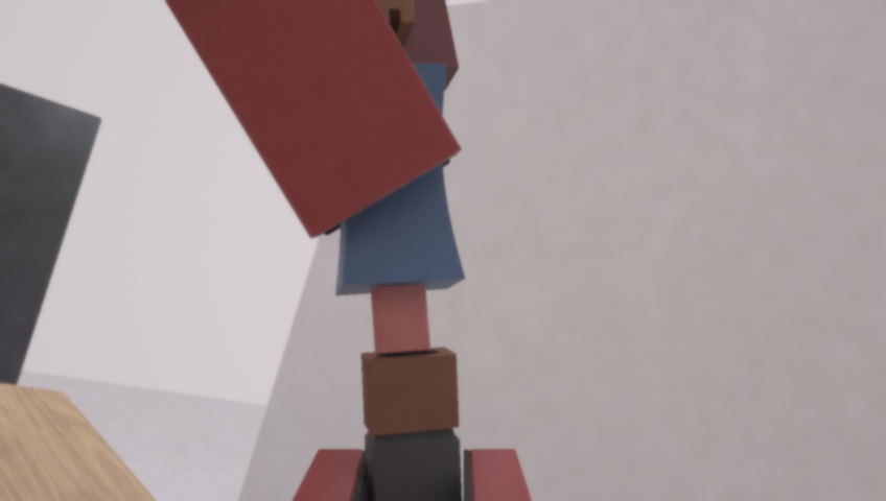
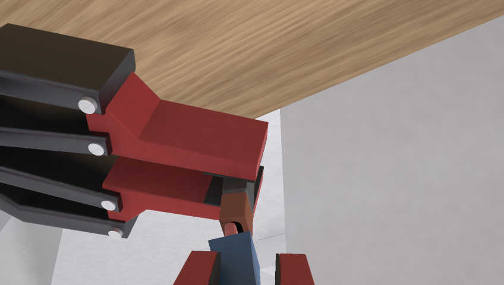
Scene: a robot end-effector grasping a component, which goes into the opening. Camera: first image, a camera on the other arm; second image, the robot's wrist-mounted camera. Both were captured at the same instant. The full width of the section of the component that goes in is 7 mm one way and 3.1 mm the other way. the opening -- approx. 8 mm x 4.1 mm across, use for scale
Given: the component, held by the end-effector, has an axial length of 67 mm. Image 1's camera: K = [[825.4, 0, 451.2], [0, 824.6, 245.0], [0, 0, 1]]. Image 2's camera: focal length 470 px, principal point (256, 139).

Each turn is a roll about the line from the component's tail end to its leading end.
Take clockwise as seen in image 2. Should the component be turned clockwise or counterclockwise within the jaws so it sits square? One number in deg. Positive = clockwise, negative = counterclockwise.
10

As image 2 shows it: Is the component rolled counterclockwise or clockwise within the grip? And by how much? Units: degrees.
Counterclockwise, 10 deg

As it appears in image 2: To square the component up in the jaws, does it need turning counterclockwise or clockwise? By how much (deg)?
Clockwise, 10 deg
